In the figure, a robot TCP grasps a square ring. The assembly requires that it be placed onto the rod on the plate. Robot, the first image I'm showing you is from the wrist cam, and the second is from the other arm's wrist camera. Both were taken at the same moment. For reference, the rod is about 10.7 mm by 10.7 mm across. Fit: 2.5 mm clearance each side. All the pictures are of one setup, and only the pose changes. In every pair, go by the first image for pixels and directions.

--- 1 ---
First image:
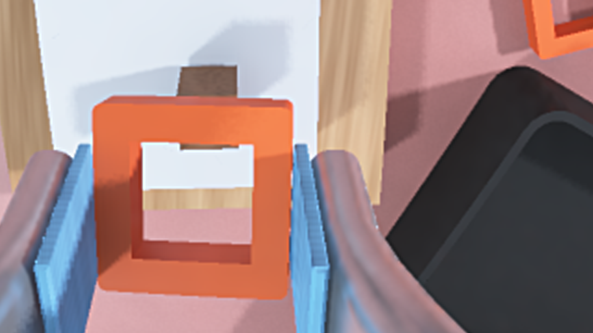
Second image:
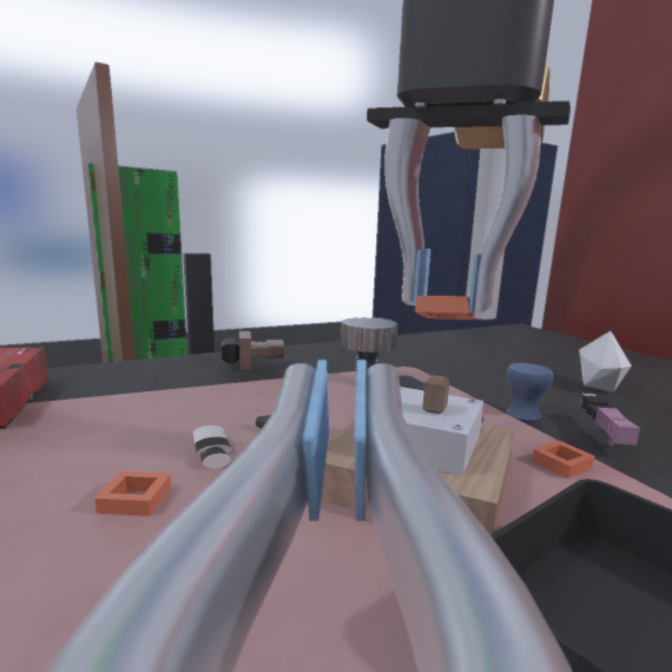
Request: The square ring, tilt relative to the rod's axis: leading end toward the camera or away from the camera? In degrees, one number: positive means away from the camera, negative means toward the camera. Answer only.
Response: +15
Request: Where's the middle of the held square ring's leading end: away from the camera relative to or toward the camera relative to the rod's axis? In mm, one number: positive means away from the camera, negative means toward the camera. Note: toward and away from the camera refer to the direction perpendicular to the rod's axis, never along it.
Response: -6
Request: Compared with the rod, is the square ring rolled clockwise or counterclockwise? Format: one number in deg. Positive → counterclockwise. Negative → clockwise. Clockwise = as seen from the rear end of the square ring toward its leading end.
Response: -2
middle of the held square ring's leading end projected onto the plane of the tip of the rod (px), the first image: (205, 97)

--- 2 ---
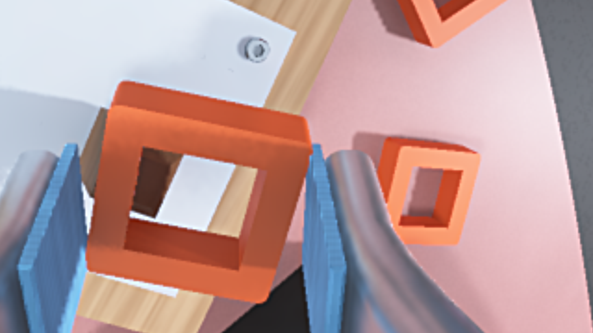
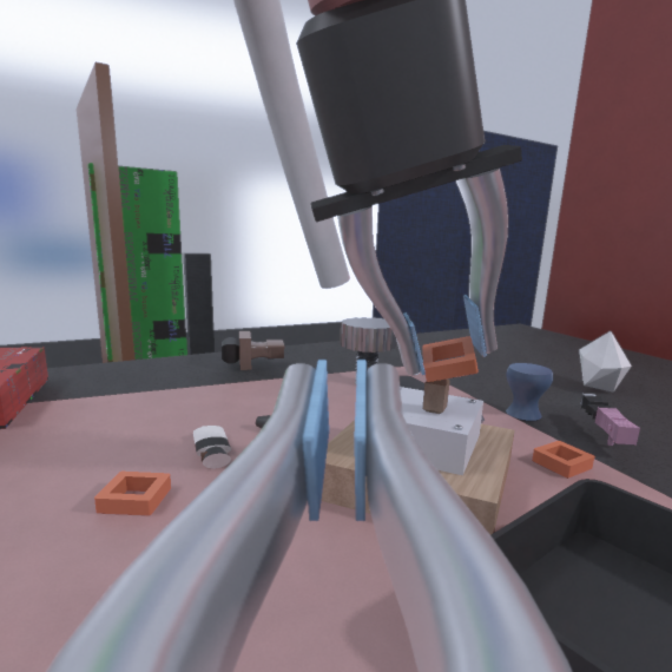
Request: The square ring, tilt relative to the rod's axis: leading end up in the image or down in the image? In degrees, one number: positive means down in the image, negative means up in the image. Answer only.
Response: -10
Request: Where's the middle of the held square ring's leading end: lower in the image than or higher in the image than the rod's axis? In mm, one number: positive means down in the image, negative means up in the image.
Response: -1
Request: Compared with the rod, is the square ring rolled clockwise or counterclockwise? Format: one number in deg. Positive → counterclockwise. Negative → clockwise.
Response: +15
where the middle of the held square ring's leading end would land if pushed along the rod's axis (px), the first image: (183, 166)

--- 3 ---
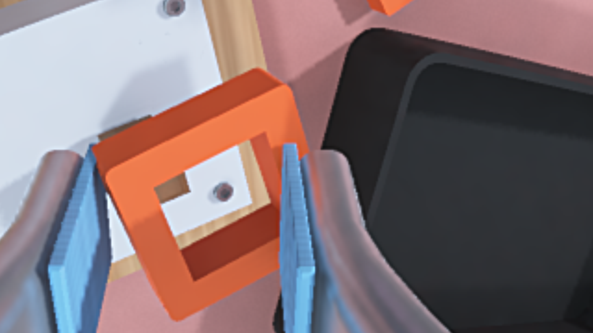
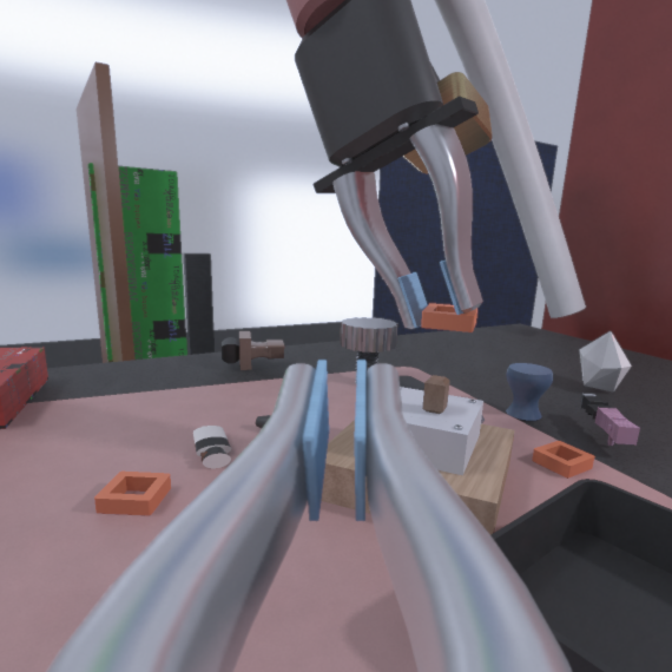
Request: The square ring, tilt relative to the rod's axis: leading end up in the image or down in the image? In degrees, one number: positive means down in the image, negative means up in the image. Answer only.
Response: -2
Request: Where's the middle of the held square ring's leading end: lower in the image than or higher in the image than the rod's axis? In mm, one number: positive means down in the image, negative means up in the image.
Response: -11
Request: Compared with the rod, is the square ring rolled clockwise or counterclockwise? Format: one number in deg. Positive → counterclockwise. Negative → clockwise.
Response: +5
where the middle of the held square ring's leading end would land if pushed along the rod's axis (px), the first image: (148, 123)

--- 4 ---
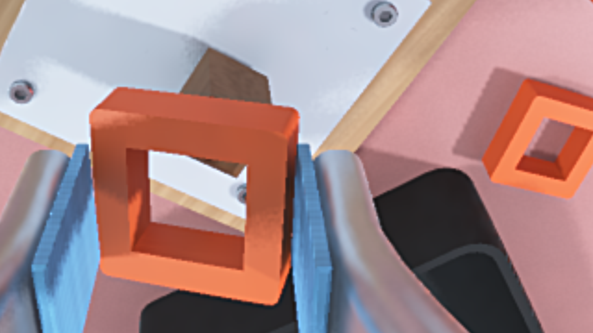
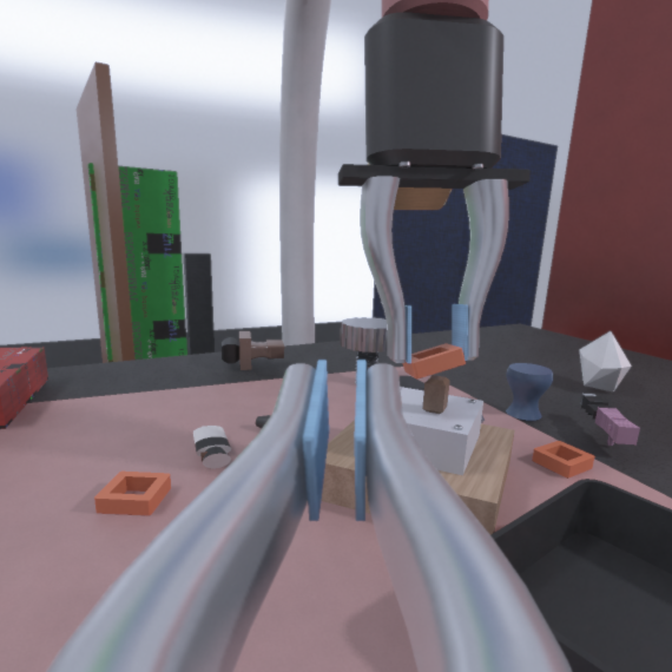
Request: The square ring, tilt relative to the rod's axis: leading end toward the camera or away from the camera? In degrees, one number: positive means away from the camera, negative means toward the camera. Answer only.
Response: +10
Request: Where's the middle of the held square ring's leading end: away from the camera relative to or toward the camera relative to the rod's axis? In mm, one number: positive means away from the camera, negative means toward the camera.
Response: +2
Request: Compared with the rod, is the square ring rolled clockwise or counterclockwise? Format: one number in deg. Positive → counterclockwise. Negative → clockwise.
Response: +31
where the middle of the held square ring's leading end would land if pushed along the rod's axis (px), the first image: (203, 157)
